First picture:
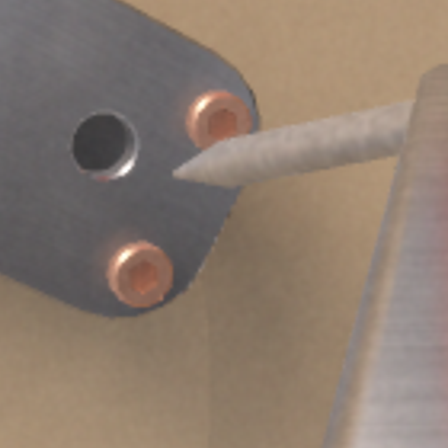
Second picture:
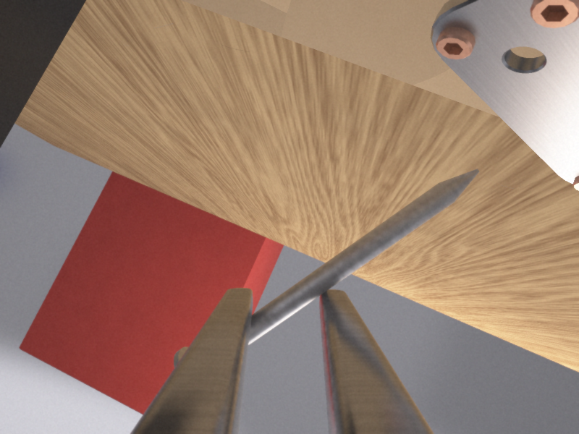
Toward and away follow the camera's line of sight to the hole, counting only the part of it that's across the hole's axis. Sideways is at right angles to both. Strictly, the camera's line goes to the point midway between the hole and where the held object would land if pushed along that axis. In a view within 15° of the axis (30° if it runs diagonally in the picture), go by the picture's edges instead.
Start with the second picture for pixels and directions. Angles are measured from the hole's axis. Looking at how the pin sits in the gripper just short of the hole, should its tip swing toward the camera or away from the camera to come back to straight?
Its tip should swing 5° away from the camera.
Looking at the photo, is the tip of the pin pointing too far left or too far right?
It's pointing too far right.
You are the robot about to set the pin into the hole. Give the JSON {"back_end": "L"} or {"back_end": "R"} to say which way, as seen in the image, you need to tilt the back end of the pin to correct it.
{"back_end": "R"}
